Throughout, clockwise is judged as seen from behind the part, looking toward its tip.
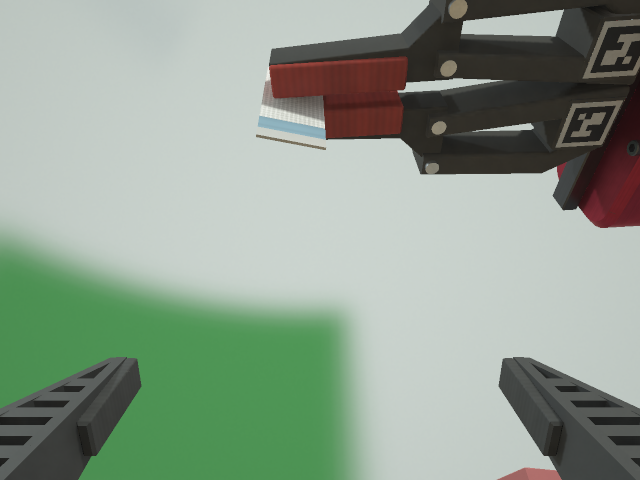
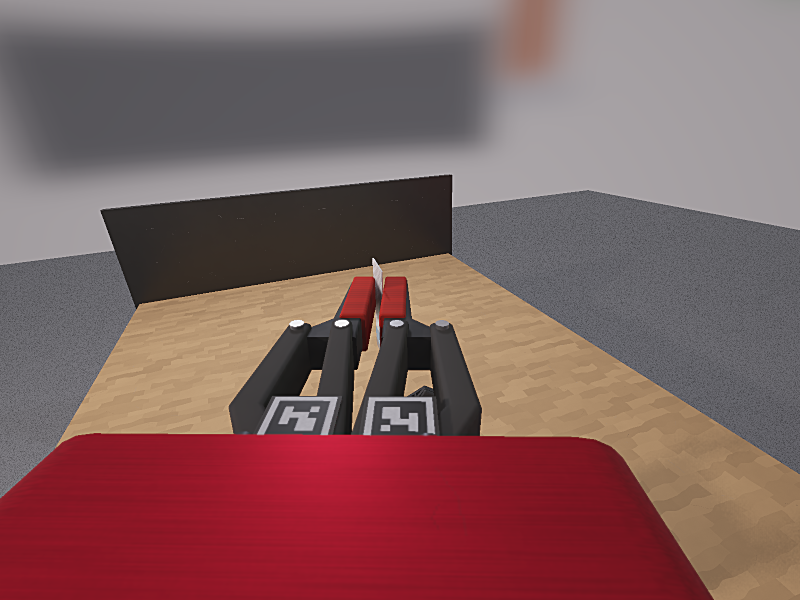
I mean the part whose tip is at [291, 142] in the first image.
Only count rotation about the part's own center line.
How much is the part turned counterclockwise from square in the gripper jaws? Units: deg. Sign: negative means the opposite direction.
+16
